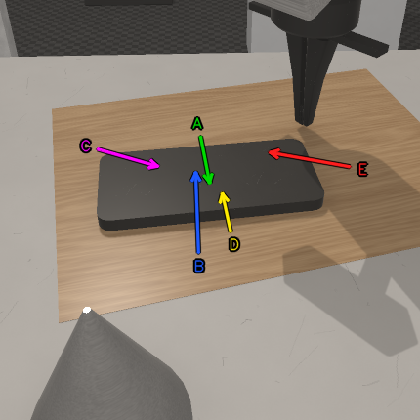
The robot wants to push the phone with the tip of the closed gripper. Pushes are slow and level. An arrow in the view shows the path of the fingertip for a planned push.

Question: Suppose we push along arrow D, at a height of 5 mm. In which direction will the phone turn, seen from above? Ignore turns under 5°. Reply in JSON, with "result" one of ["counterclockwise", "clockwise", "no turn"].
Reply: {"result": "counterclockwise"}
